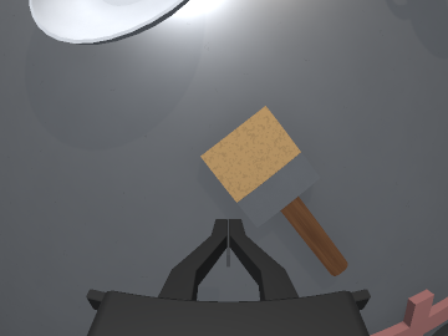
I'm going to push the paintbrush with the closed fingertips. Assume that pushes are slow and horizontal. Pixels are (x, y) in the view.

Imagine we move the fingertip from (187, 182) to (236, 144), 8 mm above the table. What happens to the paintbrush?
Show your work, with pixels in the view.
In the view, it goes mostly right.
The center of mass is at (280, 192).
The push's line passes above the center of mass.
Pushing right, above the center of mass, turns it clockwise.
Answer: It slides, and turns clockwise by about 20° (seen from above).
